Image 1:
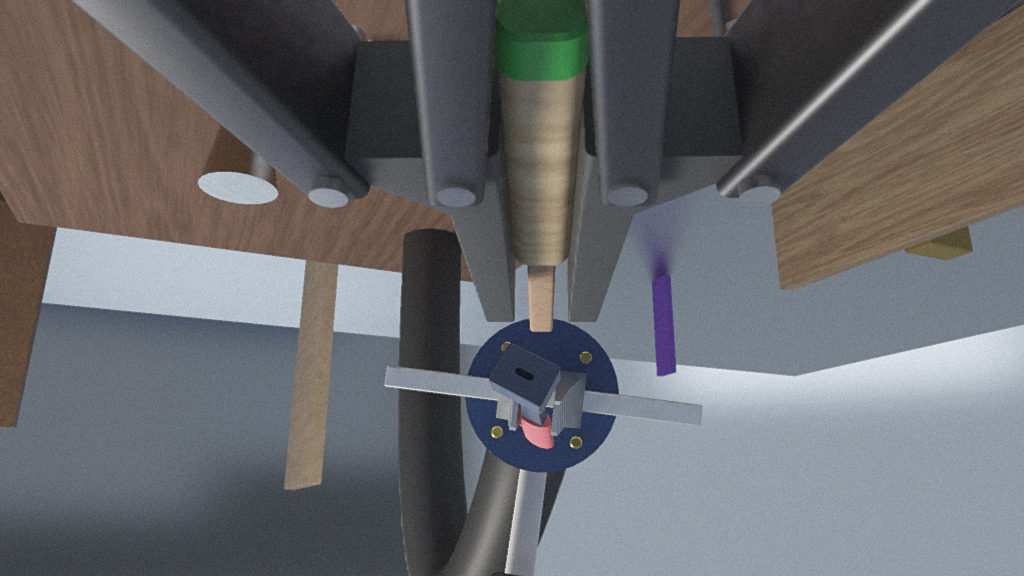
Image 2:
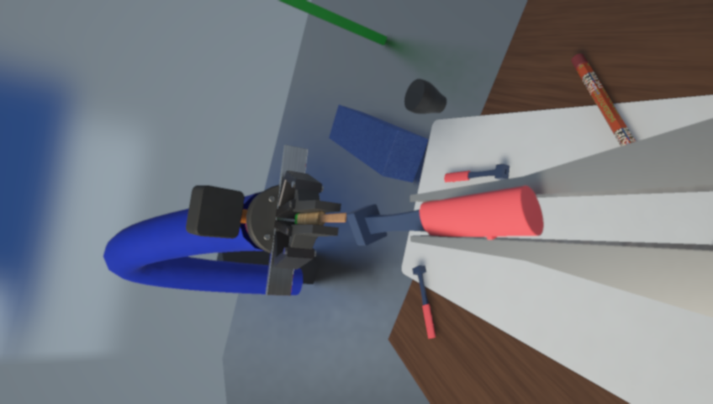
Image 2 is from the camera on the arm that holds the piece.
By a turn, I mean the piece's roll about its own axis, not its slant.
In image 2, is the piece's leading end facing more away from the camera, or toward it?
Away

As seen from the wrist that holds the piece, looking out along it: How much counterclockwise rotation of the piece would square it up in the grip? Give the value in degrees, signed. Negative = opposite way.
-21

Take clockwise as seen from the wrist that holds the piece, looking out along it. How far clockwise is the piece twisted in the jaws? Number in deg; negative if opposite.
-21

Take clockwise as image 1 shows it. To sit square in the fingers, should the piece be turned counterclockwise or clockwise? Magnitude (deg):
21 deg counterclockwise
